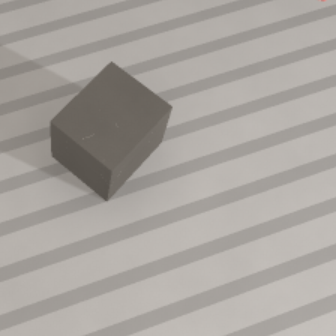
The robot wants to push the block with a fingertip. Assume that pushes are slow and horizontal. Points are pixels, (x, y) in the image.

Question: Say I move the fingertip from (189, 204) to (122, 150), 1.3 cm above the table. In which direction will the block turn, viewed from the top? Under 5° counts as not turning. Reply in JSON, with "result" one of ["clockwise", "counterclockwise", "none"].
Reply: {"result": "none"}
